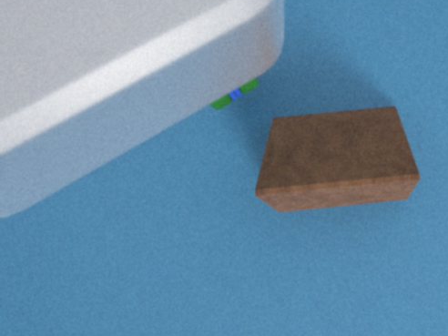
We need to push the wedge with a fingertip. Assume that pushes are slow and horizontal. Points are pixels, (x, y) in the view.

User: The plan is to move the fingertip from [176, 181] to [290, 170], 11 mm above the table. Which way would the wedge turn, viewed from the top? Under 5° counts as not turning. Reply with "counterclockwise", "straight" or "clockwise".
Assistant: straight
